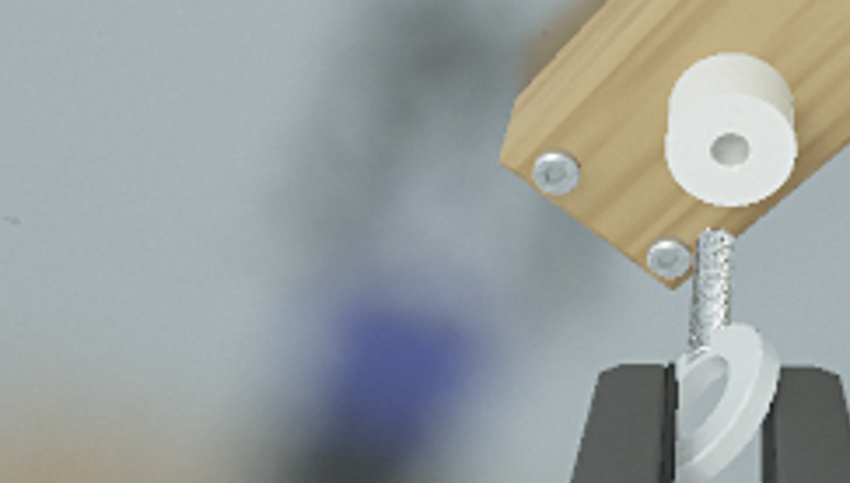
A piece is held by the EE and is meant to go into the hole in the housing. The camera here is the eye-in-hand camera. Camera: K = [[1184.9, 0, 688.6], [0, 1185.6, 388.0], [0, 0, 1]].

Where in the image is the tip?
(715, 243)
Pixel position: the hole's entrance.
(730, 151)
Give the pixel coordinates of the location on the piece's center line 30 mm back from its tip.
(701, 458)
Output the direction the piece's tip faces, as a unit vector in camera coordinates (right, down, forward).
[0.05, -0.69, 0.73]
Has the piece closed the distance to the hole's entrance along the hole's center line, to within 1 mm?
No
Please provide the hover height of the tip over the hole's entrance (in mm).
19.2 mm
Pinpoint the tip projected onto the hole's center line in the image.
(729, 252)
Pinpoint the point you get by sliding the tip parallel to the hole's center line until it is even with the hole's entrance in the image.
(717, 143)
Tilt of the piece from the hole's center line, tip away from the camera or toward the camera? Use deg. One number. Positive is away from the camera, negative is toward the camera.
0
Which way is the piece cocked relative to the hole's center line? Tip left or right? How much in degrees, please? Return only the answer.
Right, 1°
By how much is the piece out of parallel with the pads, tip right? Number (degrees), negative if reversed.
2
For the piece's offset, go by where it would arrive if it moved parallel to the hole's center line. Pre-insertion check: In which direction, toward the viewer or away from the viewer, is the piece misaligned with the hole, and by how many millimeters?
Toward the viewer, 1.1 mm
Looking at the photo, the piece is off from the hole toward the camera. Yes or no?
Yes
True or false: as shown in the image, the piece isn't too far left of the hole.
False
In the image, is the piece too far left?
Yes
